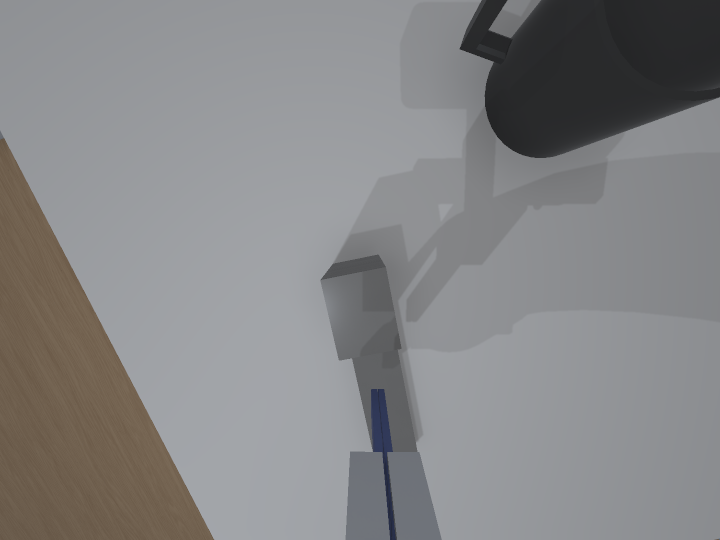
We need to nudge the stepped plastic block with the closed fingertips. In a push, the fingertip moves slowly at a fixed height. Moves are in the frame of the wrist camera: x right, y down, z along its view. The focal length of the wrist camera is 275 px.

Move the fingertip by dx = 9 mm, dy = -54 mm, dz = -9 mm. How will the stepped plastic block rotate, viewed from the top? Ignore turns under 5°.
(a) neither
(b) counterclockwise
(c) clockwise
b
